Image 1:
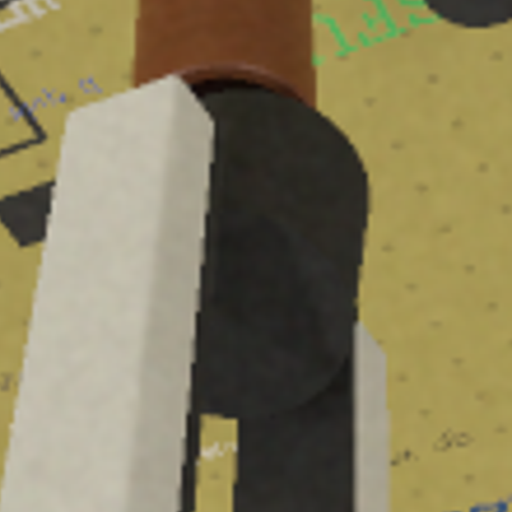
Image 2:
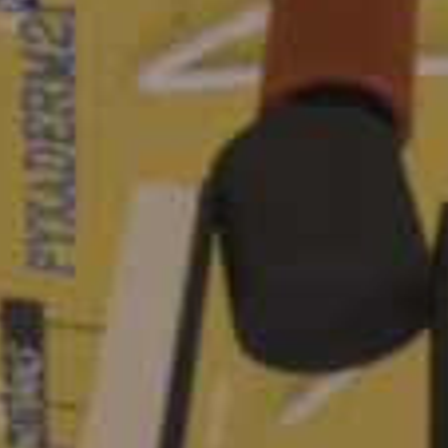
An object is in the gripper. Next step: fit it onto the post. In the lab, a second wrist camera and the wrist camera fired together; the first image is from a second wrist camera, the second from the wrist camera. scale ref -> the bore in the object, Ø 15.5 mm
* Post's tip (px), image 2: (334, 127)
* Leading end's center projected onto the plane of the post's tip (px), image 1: (253, 150)
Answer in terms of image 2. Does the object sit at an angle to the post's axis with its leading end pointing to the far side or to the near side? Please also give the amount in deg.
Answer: Far side, 1 deg
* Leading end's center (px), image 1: (253, 189)
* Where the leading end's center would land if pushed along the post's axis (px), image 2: (307, 133)
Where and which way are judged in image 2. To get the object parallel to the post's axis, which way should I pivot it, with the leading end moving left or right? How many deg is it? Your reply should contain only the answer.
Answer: Right, 14 deg
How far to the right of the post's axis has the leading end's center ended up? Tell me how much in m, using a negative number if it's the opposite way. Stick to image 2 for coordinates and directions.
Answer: -0.0025
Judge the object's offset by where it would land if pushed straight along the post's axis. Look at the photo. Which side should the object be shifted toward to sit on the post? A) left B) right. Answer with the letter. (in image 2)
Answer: B
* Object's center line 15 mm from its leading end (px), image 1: (226, 304)
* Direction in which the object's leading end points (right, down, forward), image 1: [0.15, -0.43, 0.89]
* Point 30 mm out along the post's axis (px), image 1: (224, 444)
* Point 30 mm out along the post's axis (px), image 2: (312, 405)
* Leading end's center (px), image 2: (304, 169)
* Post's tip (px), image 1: (224, 135)
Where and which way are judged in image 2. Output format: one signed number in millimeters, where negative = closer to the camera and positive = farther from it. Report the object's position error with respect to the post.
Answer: 1.3
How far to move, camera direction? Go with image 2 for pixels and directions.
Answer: 1.3 mm toward the camera.
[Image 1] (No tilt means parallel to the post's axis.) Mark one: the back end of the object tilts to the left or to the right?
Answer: left
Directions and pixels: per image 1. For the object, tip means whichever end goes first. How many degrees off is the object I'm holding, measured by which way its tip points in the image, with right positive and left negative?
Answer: 8°
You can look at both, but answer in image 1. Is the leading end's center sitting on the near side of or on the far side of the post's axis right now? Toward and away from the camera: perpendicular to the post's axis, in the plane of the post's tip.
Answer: Far side
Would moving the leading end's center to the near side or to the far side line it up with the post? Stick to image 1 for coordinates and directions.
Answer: Near side
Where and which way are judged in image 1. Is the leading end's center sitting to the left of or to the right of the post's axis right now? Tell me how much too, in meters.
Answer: Right, 0.0023 m
